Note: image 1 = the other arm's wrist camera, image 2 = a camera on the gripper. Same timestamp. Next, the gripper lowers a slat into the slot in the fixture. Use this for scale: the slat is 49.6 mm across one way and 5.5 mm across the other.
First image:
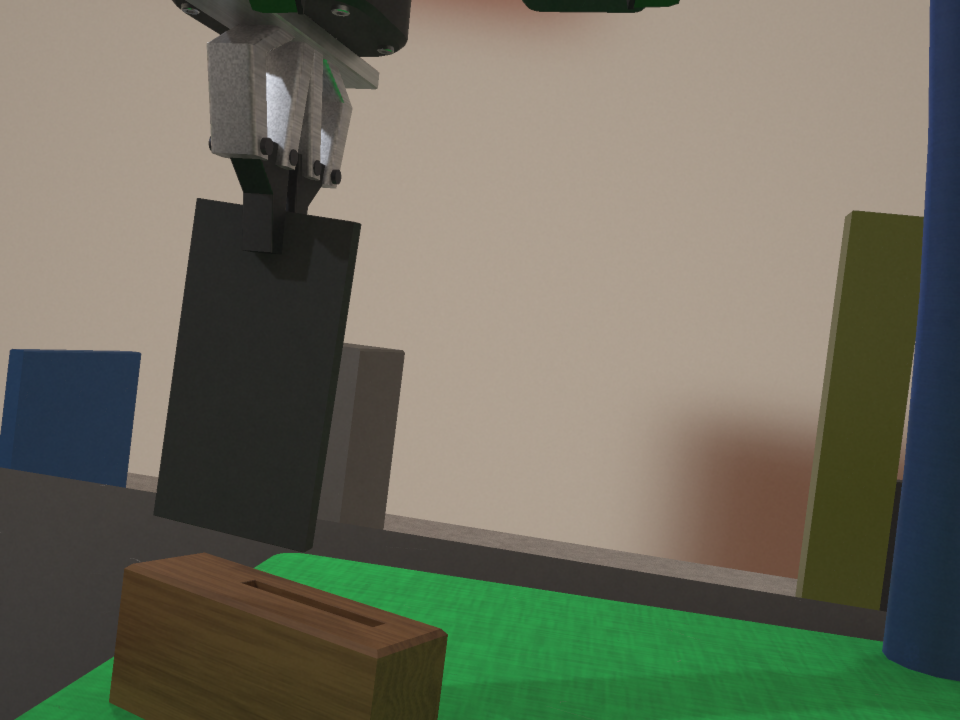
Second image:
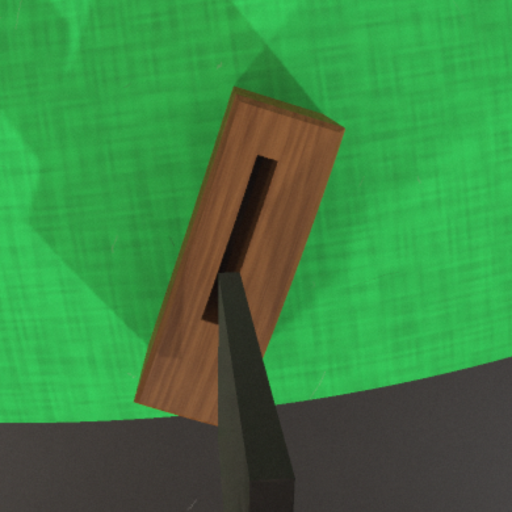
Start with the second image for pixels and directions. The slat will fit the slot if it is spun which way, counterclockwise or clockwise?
clockwise
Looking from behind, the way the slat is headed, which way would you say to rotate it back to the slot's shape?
Clockwise.
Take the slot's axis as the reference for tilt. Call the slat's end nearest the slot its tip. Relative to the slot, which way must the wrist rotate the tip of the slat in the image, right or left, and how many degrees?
Right, 3 degrees
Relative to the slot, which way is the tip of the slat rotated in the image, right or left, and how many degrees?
Left, 3 degrees
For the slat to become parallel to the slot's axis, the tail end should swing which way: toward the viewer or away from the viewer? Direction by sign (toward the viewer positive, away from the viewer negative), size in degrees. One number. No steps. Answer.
-3
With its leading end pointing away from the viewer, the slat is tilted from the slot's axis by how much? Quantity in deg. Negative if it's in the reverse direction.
3
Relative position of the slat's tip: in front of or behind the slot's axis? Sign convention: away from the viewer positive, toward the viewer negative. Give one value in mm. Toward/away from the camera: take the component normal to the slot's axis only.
28.4
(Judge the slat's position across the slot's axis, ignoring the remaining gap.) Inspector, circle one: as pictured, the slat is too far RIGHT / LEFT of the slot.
Left
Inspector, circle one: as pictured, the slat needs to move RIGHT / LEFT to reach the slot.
Right
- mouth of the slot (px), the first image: (310, 602)
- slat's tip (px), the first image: (231, 531)
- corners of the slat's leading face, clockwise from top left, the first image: (153, 515), (163, 512), (312, 548), (304, 553)
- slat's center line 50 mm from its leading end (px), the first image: (255, 364)
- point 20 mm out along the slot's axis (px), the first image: (319, 532)
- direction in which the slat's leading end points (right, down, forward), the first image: [-0.16, 0.98, 0.08]
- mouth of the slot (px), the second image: (238, 243)
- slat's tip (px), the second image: (228, 360)
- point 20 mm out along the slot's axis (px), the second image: (240, 266)
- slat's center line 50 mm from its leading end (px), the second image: (242, 458)
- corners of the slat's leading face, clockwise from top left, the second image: (218, 272), (239, 272), (238, 439), (217, 439)
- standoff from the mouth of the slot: 14.9 mm
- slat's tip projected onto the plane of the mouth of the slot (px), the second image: (228, 337)
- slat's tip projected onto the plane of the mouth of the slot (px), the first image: (225, 581)
